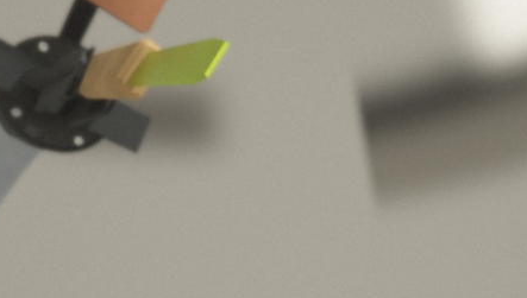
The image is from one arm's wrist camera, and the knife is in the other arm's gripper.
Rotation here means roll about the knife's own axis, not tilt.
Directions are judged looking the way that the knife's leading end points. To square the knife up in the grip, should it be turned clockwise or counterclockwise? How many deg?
Clockwise, 9 degrees
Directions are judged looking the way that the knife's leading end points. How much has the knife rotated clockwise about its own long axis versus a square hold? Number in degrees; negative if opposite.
-9
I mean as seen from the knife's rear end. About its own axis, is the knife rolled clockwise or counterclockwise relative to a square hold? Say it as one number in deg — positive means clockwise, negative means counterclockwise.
-9
